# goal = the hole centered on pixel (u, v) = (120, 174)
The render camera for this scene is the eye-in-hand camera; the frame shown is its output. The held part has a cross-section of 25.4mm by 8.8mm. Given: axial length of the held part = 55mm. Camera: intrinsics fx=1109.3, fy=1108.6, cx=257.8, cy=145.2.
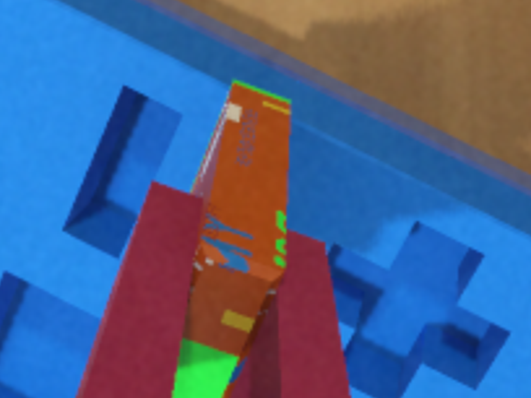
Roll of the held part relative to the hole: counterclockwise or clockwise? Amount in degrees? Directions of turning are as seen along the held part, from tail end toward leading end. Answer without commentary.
3° counterclockwise
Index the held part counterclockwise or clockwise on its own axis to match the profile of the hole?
Clockwise
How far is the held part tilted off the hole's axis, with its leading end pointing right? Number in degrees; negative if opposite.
-9
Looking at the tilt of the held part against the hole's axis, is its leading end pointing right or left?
Left
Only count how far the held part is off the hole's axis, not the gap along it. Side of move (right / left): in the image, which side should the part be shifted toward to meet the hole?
Left
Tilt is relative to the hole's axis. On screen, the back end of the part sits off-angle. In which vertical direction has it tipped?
Down
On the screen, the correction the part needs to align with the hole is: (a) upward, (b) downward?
(b) downward
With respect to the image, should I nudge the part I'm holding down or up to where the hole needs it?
down
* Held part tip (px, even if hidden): [232, 164]
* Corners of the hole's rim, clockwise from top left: [123, 84], [183, 114], [118, 259], [61, 230]
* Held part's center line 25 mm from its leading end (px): [220, 237]
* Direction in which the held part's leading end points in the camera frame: [0.04, -0.36, 0.93]
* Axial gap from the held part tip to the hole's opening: 2 mm
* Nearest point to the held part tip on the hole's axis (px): [116, 179]
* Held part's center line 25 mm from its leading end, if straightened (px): [190, 224]
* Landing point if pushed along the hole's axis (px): [235, 159]
